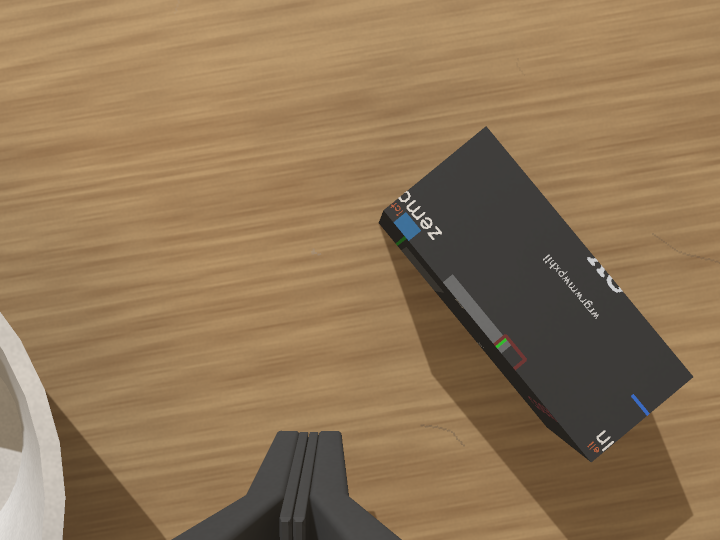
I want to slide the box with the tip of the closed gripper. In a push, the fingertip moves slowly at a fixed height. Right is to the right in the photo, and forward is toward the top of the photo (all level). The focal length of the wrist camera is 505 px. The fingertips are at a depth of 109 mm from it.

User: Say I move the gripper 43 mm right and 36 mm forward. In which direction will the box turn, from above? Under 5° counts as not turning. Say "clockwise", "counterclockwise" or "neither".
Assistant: neither
